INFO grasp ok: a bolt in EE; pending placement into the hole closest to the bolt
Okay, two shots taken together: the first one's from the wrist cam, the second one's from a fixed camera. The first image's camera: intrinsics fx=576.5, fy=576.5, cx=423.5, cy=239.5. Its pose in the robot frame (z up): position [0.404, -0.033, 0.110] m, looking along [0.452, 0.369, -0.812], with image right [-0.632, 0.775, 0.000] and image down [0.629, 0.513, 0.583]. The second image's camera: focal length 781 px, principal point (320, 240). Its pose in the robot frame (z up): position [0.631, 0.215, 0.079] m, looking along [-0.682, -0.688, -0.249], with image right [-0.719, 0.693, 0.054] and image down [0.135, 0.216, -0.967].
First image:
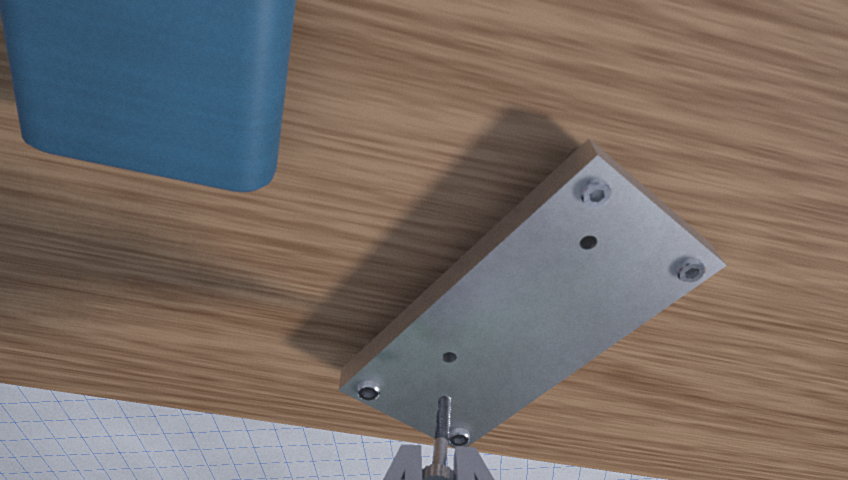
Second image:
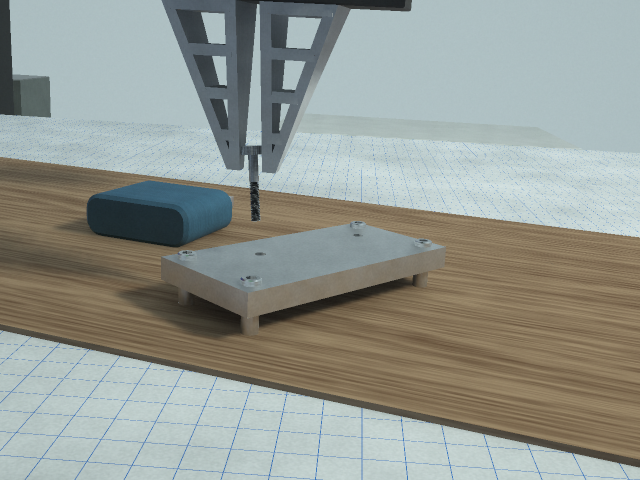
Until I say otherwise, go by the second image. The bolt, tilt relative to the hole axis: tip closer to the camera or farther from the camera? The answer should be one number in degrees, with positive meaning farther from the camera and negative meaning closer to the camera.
-6
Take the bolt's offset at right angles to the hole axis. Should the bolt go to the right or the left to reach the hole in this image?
The right
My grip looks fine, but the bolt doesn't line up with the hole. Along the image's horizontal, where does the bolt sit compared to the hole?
To the left of it.
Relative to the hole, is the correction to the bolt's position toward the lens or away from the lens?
Away from the lens
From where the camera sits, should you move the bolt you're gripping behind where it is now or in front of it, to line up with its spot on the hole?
Behind
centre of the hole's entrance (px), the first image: (449, 357)
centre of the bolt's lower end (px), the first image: (444, 399)
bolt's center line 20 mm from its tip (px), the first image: (438, 475)
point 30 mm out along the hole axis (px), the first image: (454, 471)
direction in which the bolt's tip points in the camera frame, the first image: [0.10, -0.51, 0.85]
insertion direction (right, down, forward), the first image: [0.00, -0.58, 0.81]
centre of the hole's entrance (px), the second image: (260, 254)
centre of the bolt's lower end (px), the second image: (255, 220)
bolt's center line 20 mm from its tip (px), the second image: (252, 154)
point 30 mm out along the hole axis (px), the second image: (263, 157)
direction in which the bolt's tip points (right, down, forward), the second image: [0.03, 0.99, 0.16]
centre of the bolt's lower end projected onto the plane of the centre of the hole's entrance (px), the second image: (254, 255)
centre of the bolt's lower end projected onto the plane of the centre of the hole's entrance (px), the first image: (443, 363)
